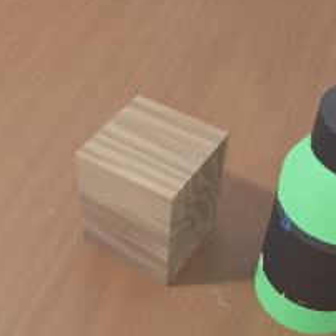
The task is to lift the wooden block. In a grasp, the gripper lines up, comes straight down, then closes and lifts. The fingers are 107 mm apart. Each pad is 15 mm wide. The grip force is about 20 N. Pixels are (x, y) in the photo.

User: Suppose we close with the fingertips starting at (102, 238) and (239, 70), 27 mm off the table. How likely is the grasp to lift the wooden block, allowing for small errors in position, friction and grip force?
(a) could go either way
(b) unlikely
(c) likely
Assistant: c
